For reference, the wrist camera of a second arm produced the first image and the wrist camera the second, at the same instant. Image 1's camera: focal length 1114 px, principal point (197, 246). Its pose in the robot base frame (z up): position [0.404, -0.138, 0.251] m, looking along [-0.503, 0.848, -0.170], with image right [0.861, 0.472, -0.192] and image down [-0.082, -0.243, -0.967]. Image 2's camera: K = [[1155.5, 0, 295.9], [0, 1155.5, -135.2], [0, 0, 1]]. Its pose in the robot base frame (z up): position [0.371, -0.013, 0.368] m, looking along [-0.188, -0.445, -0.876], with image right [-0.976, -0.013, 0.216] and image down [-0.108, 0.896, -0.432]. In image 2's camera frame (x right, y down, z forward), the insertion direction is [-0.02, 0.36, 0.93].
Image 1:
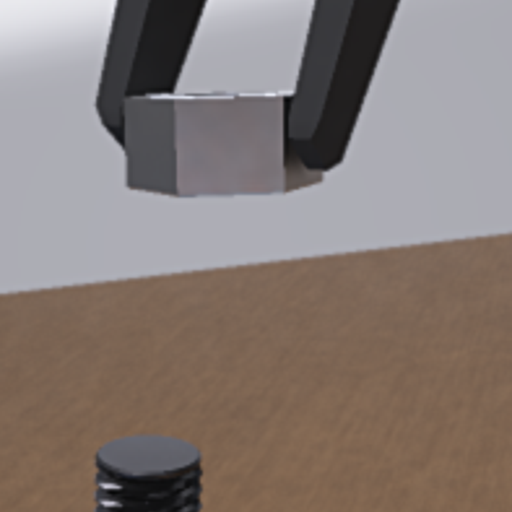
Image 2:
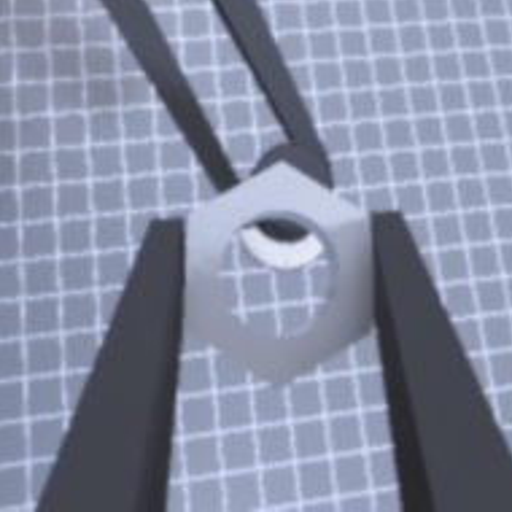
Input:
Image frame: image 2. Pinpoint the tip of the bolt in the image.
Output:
(291, 185)

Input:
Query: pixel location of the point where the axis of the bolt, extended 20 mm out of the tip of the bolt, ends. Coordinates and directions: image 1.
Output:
(151, 271)

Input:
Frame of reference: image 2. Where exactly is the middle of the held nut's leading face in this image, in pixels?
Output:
(274, 275)

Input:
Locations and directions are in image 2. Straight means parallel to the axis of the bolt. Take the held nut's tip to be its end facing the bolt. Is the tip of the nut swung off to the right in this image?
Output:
No.

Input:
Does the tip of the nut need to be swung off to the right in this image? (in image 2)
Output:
Yes.

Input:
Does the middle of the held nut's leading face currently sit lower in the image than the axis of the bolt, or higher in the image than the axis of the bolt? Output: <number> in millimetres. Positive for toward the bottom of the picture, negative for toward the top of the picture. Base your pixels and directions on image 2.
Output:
12.4

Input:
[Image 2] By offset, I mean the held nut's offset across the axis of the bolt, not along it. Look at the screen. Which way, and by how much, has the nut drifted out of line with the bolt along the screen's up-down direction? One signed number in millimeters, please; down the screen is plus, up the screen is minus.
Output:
+12.4 mm

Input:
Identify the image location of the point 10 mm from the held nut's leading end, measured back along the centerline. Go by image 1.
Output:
(223, 96)

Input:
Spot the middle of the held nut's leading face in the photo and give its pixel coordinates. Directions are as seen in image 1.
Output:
(225, 185)

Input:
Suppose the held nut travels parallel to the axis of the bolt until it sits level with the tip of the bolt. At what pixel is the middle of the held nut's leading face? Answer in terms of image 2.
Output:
(272, 281)

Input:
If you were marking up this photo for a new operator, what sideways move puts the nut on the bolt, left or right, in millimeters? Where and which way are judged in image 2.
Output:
Right, 2.5 mm

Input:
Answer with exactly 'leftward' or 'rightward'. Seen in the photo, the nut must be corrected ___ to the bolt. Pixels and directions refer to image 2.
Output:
rightward

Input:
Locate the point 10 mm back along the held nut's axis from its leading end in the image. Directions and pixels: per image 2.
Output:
(279, 272)

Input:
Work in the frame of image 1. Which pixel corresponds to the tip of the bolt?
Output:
(148, 452)

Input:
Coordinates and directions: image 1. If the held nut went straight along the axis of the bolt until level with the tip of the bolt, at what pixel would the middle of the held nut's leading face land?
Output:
(219, 423)

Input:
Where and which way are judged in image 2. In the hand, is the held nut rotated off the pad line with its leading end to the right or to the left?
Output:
Left

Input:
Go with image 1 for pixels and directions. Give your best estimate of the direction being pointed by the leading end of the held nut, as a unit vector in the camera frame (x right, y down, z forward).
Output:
[0.03, 0.99, 0.17]
